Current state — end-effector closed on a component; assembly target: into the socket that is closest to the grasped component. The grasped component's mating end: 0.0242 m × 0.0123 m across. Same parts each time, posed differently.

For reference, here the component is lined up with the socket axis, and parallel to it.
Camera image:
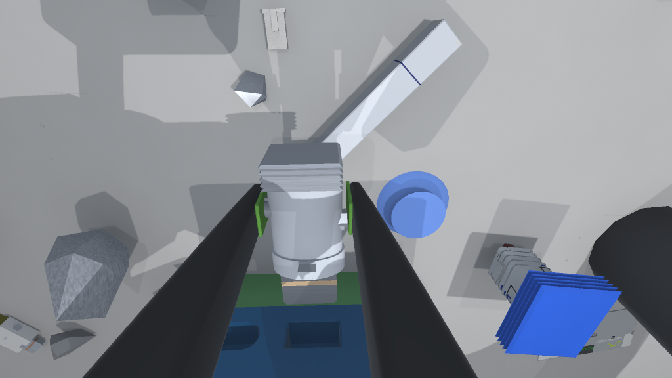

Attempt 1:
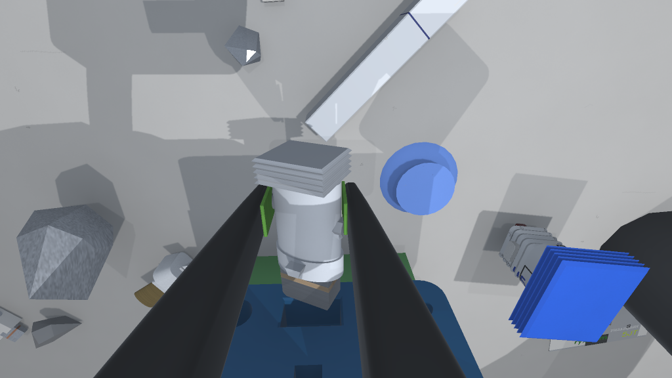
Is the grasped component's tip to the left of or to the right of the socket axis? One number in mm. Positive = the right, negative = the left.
+0.6
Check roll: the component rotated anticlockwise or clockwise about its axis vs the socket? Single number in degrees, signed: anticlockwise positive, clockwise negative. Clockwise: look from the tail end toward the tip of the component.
-26
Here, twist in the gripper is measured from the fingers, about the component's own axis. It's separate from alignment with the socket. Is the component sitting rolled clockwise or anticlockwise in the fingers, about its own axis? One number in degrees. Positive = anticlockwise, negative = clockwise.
-26

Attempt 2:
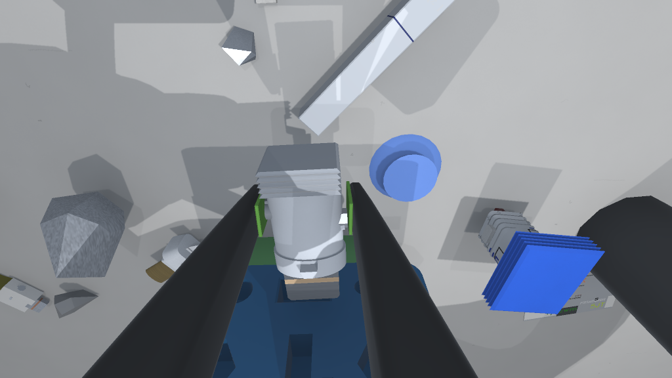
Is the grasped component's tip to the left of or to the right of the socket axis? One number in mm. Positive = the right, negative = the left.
+5.1
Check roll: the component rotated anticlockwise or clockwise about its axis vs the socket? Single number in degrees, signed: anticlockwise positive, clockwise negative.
0
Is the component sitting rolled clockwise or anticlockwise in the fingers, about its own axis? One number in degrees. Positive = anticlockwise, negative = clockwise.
0

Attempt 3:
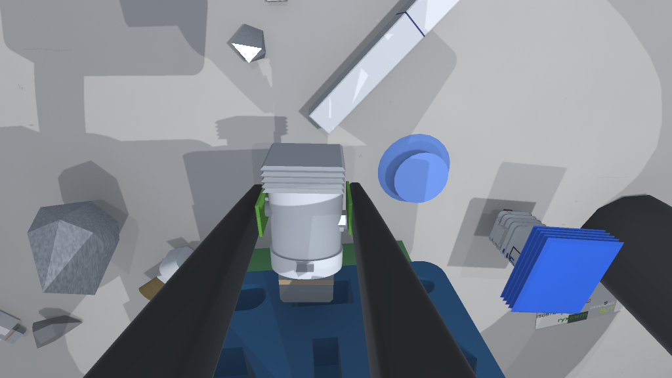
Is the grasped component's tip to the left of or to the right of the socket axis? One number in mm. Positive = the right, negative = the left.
-7.4
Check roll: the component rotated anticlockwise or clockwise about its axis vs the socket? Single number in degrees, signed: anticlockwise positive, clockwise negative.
-3
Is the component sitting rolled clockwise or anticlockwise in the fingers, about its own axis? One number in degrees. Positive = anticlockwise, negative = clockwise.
0

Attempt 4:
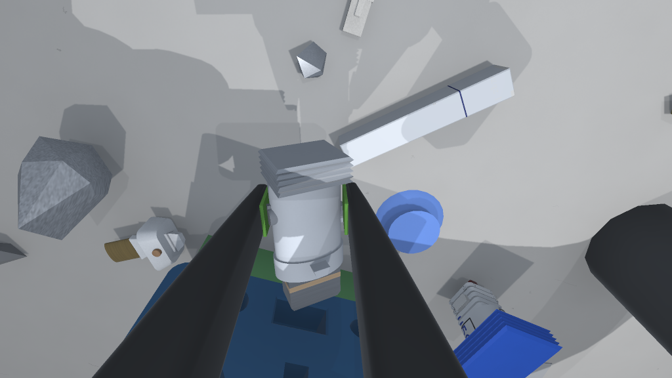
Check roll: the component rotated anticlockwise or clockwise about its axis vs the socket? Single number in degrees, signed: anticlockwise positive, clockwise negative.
+24
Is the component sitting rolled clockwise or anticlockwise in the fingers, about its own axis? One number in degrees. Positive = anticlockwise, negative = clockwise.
+24

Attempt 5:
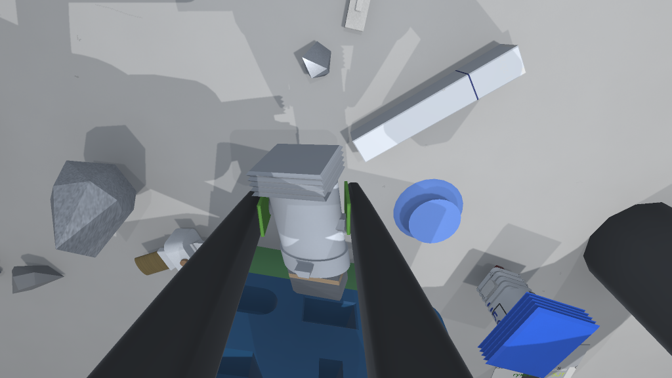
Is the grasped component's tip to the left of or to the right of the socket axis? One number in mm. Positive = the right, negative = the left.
-7.9
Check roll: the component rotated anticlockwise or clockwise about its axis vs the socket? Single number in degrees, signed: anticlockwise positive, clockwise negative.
-18
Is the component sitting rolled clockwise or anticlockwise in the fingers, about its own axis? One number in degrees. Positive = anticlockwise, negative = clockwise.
-18

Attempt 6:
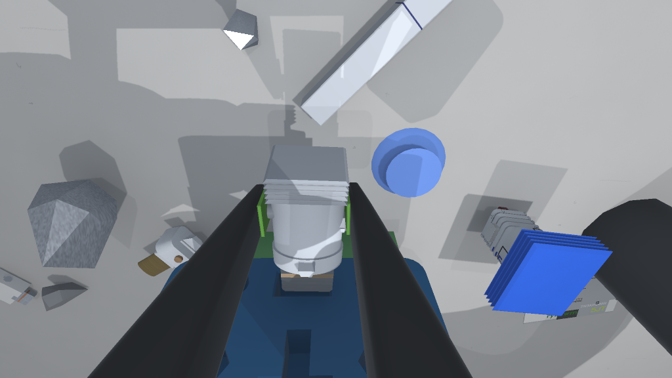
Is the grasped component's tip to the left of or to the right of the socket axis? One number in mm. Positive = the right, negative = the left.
+2.4
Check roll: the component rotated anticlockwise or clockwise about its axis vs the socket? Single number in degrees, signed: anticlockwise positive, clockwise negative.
0
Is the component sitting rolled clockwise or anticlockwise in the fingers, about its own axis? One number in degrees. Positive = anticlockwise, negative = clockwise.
0
